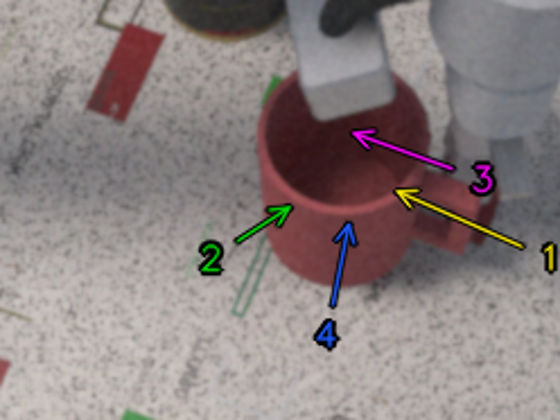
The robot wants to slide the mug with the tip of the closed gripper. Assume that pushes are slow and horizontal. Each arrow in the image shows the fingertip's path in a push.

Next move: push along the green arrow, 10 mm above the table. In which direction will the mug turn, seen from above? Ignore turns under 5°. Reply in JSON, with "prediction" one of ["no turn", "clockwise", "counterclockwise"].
{"prediction": "clockwise"}
